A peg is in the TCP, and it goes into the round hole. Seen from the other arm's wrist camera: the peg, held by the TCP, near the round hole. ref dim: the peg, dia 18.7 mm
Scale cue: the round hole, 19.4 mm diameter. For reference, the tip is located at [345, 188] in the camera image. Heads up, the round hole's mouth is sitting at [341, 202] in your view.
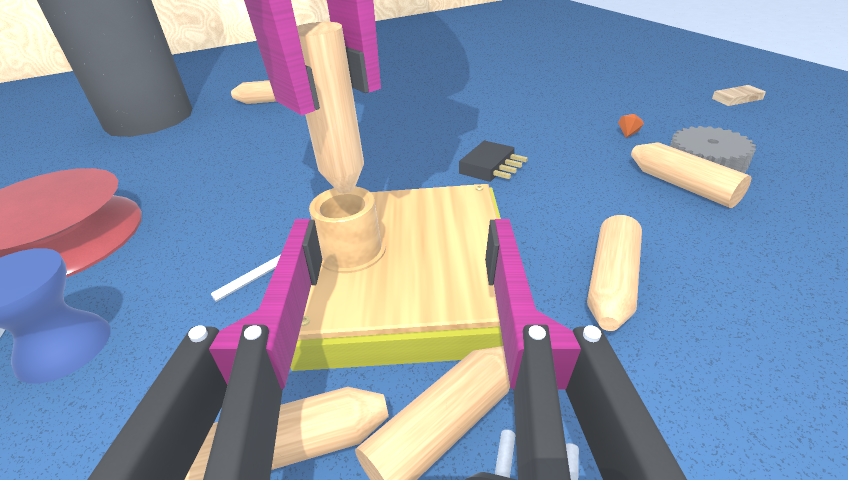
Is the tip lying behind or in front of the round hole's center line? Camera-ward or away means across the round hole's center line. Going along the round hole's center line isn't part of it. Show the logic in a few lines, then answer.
Tip at [345, 188], round hole at [341, 202]
Gap along the axis ≈ 4.9 mm
Pushed straight in, it lands at [347, 198]
Its miss has a component of 3.0 px away from the viewer
Scale that way ≈ 1.23 px/mm
Offset = 3.0 / 1.23 = 2.4 mm
Answer: Behind
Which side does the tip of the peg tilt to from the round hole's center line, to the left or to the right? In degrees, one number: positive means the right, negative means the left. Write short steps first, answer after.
Tip at [345, 188]
50 mm back along its center line: [322, 68]
If it were straight, that would be at [321, 68]
The difference has a component of 0.0 px to the right
At about 2.85 px/mm, that's 0.0 / 2.85 = 0.0 mm
Its upper end leans asin(0.0 / 50) = 0° that way
Answer: 0
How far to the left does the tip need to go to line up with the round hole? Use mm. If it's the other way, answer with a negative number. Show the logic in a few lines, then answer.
Tip at [345, 188], round hole at [341, 202]
Gap along the axis ≈ 4.9 mm
Pushed straight in, it lands at [347, 198]
Its miss has a component of 6.7 px to the right
Scale that way ≈ 2.38 px/mm
Offset = 6.7 / 2.38 = 2.8 mm
Answer: 2.8
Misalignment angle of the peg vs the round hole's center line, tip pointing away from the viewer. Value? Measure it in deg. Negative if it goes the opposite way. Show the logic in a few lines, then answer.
Tip at [345, 188]
50 mm back along its center line: [322, 68]
If it were straight, that would be at [321, 68]
The difference has a component of 0.4 px toward the viewer
At about 0.84 px/mm, that's 0.4 / 0.84 = 0.5 mm
Its upper end leans asin(0.5 / 50) = 1° that way, so its tip points away from the viewer
Answer: 1
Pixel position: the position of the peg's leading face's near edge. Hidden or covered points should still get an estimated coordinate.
[346, 193]
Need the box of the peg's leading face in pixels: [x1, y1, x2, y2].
[337, 184, 354, 193]
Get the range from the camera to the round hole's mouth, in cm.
20.0 cm
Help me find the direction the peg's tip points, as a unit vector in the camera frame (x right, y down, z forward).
[0.06, 0.79, 0.62]
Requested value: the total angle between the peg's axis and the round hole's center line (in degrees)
0 degrees
